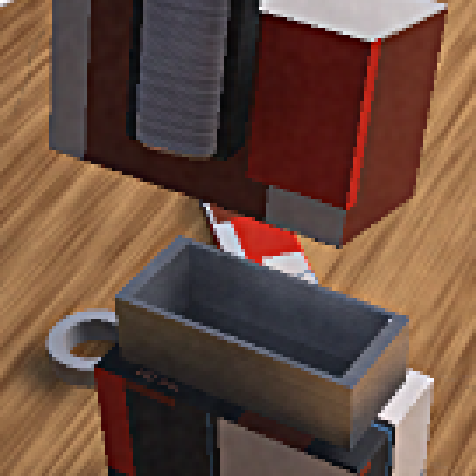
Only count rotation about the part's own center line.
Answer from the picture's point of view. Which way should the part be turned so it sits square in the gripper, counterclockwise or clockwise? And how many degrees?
Counterclockwise, 11.3 deg
